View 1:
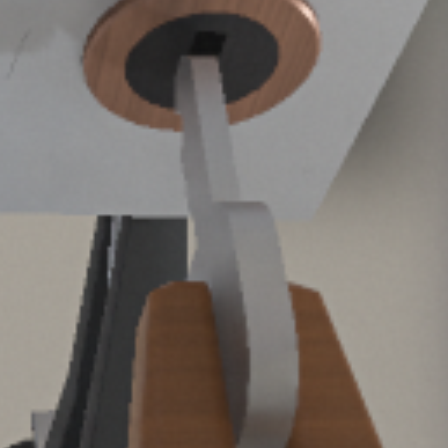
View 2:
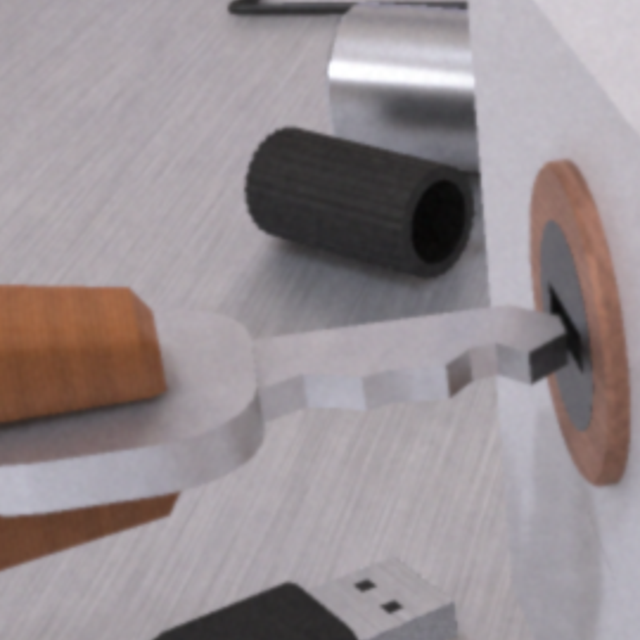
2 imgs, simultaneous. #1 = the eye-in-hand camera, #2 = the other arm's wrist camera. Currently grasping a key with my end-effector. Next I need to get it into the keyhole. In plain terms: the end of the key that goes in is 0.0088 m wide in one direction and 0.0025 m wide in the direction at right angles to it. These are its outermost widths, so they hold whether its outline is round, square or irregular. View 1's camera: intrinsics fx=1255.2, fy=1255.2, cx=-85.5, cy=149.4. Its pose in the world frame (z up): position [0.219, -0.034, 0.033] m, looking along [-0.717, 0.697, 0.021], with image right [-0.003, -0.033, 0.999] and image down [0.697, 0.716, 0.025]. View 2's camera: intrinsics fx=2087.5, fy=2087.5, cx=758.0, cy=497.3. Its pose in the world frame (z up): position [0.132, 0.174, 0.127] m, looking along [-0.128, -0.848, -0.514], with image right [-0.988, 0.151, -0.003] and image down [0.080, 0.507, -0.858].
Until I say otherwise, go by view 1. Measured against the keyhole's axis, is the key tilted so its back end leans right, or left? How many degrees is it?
0.2 degrees left

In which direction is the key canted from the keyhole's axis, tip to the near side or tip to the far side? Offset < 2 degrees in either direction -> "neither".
far side

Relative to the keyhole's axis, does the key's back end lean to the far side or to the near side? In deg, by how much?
3.7 degrees to the near side

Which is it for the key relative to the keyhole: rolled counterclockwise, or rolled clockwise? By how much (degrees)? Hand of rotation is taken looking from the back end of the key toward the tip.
1.1 degrees counterclockwise
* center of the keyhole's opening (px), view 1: (201, 63)
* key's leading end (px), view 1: (191, 65)
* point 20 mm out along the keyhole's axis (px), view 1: (230, 238)
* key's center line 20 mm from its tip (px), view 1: (216, 233)
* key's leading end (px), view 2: (563, 340)
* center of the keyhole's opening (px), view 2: (566, 326)
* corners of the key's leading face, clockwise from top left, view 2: (558, 316), (565, 332), (568, 364), (561, 348)
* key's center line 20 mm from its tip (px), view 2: (271, 381)
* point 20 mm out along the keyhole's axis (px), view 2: (274, 369)
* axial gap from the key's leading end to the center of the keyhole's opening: 0.3 mm
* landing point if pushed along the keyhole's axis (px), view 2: (567, 339)
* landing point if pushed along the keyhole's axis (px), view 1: (190, 63)
